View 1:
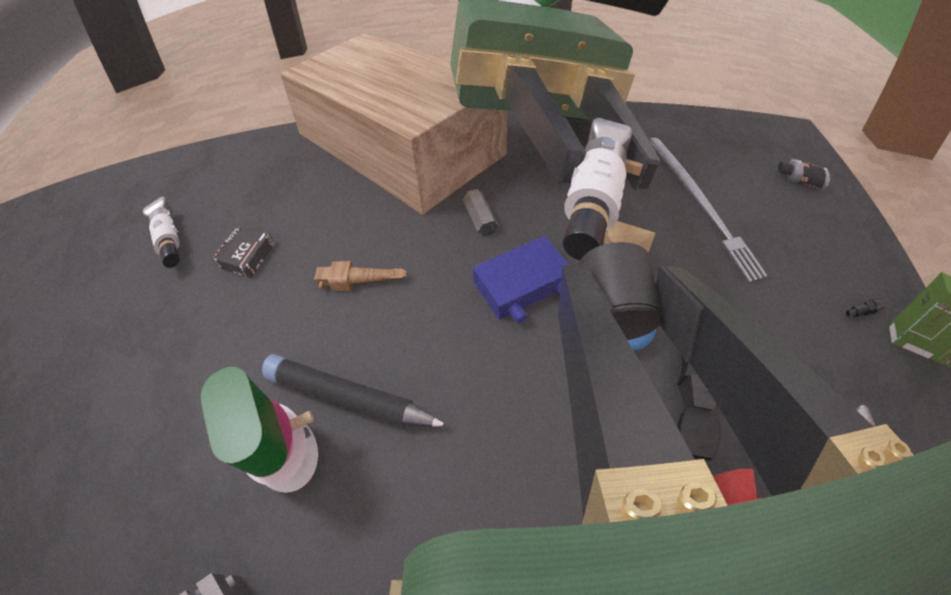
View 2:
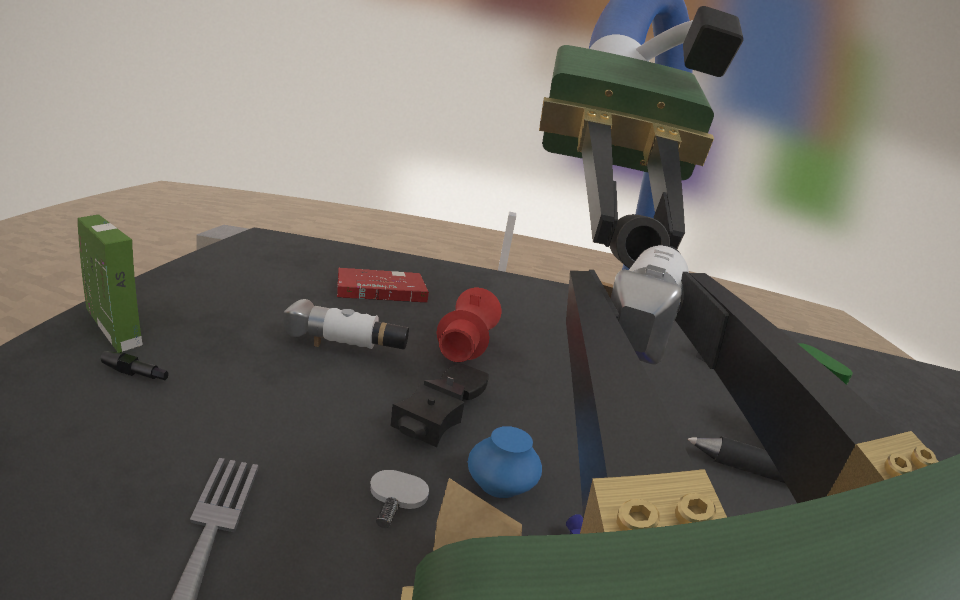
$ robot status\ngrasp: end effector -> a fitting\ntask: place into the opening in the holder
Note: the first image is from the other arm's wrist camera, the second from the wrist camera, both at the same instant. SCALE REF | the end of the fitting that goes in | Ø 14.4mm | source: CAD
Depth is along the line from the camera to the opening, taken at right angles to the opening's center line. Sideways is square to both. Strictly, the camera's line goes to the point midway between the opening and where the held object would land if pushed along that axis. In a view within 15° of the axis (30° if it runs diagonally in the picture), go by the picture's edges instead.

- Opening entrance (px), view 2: (643, 244)
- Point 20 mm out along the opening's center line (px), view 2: (654, 250)
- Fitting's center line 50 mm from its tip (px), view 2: (651, 294)
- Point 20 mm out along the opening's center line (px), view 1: (604, 216)
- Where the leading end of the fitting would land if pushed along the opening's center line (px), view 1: (585, 269)
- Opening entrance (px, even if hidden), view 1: (613, 262)
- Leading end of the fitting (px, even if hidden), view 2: (666, 261)
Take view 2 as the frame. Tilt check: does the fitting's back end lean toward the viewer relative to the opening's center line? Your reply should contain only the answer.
Yes
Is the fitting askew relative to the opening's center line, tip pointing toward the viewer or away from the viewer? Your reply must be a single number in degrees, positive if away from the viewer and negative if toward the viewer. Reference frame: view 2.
17.3
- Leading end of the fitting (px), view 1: (581, 247)
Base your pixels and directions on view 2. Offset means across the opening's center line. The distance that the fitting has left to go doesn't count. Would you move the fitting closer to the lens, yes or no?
Yes
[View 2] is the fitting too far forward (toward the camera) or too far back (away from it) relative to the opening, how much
too far back, 10 mm
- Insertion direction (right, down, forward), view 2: [0.13, -0.22, 0.97]
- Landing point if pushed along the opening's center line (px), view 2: (661, 258)
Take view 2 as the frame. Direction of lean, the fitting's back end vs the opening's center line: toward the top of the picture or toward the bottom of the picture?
Down
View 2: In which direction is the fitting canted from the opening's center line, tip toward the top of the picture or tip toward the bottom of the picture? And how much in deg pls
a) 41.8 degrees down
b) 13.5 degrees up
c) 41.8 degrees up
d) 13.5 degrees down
b
